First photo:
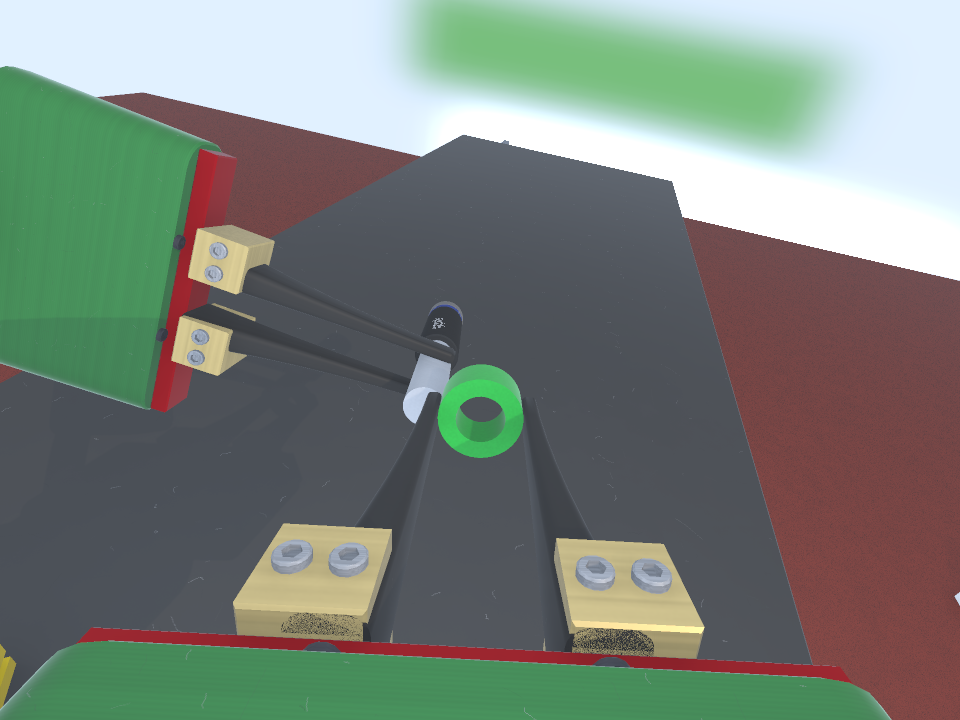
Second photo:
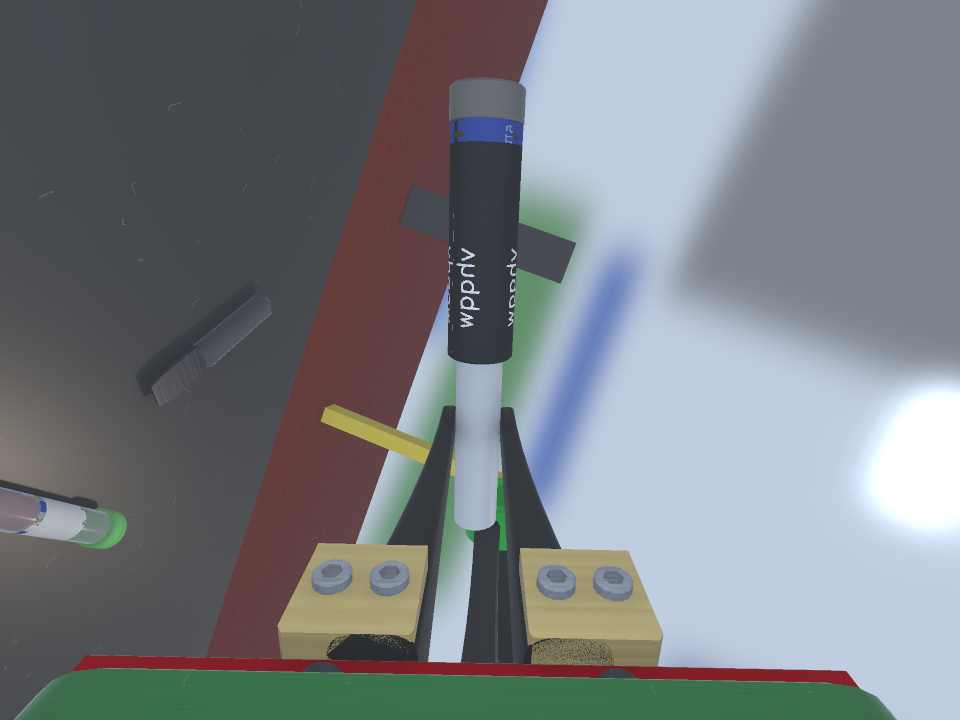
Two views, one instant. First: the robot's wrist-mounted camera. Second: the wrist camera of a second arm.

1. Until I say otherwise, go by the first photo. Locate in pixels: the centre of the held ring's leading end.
(481, 401)
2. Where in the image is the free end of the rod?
(423, 406)
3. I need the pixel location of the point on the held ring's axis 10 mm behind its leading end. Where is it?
(480, 414)
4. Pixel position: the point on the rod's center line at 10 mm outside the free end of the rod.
(420, 419)
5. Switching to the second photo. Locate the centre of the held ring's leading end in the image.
(501, 494)
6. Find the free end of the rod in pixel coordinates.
(475, 517)
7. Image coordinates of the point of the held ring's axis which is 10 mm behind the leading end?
(499, 519)
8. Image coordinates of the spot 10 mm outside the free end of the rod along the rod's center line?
(474, 543)
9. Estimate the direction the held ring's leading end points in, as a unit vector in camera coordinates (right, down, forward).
[0.04, -0.96, -0.27]
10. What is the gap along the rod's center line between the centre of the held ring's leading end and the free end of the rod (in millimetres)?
2
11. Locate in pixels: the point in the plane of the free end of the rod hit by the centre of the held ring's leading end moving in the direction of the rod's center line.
(501, 490)
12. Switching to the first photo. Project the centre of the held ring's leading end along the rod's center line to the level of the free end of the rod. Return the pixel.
(481, 399)
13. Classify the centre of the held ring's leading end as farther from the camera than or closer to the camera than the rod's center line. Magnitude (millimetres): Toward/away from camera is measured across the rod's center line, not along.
5 mm closer
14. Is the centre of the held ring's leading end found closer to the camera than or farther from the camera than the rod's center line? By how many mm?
5 mm closer
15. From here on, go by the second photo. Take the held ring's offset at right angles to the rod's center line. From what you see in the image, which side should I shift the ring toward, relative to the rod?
The left
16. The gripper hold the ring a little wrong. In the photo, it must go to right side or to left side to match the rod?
Left side
